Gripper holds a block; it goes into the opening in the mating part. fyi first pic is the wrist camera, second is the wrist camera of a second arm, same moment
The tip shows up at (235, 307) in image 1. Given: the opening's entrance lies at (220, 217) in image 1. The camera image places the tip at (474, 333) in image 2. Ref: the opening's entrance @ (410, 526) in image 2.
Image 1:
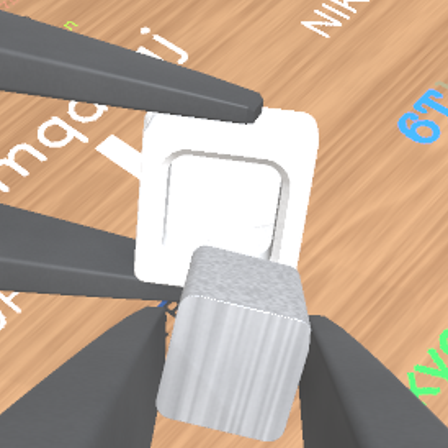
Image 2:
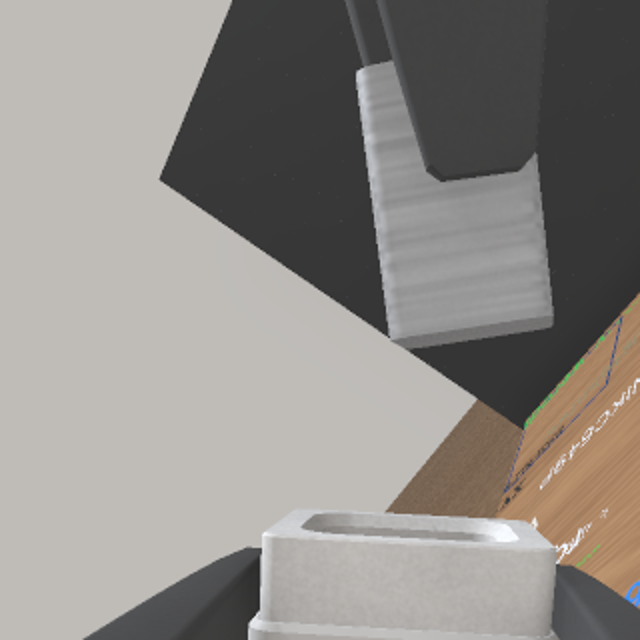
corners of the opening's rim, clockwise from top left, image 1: (168, 155), (285, 169), (268, 275), (159, 261)
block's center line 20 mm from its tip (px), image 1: (234, 337)
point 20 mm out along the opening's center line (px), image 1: (214, 250)
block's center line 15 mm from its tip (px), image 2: (463, 234)
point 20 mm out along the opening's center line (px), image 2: (417, 395)
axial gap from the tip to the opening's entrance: 30 mm
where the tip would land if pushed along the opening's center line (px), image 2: (462, 525)
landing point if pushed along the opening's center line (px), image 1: (241, 251)
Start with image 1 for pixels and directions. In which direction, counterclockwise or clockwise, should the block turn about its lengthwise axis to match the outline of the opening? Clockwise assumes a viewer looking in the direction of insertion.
counterclockwise
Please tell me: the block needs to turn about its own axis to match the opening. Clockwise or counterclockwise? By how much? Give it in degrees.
6.9° counterclockwise
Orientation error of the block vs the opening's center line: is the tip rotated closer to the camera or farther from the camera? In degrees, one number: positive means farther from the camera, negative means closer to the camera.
10.7
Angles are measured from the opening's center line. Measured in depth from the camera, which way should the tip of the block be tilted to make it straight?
Toward the camera
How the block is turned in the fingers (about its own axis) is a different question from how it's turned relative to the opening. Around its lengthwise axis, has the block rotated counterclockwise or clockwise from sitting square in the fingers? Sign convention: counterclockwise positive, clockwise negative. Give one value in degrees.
-11.2
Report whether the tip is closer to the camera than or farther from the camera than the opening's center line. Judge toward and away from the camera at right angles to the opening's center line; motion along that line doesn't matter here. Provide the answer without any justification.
farther
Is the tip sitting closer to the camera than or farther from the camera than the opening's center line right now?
farther
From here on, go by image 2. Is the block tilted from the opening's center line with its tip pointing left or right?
right
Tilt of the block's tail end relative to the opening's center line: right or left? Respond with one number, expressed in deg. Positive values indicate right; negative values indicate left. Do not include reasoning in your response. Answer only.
-10.7
